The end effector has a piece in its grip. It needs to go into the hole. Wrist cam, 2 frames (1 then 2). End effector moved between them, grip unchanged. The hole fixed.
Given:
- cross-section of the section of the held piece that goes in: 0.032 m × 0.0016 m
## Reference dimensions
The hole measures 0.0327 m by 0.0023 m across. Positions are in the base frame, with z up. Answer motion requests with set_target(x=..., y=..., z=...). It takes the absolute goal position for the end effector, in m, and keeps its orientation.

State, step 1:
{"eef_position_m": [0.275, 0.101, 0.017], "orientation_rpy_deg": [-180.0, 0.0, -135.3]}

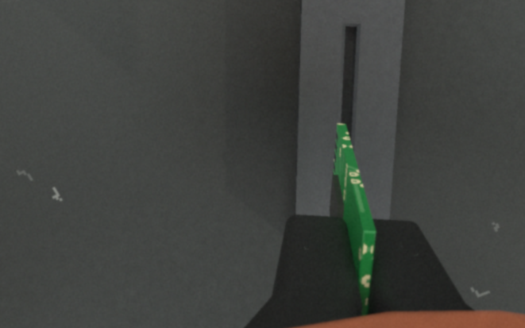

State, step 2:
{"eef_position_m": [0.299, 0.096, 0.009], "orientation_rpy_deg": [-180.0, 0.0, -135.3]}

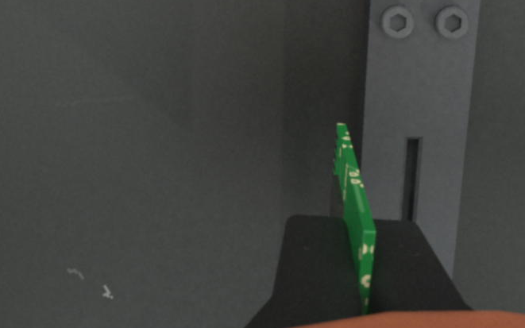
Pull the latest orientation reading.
[-180.0, 0.0, -135.3]

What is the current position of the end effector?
[0.299, 0.096, 0.009]

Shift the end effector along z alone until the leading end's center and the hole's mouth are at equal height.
set_target(x=0.299, y=0.096, z=0.001)
